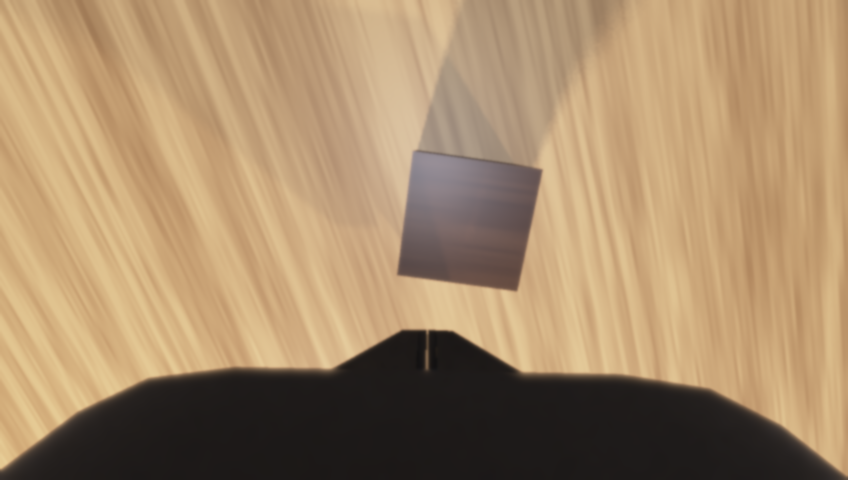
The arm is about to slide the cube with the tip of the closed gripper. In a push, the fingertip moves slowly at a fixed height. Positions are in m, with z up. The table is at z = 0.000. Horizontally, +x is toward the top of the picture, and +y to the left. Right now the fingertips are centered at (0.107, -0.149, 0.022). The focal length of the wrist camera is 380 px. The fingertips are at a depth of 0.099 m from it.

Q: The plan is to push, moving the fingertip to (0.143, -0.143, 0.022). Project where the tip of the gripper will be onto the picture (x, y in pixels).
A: (405, 207)

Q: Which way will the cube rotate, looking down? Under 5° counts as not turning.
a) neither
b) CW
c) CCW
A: b

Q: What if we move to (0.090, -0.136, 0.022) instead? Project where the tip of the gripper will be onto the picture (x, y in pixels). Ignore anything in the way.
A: (379, 398)

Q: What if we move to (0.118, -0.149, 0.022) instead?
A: (427, 301)
